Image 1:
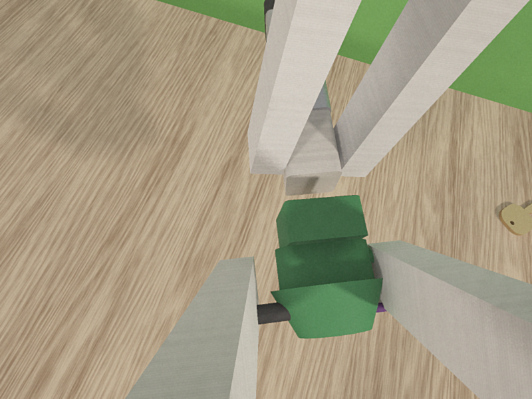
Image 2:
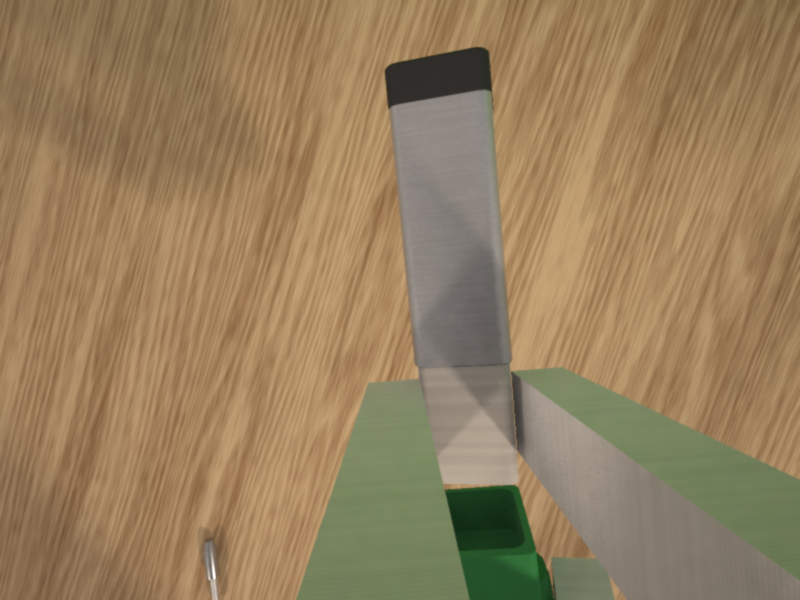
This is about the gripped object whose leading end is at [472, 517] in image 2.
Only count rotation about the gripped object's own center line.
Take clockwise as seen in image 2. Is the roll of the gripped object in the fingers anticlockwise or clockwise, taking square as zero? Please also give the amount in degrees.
7 degrees anticlockwise
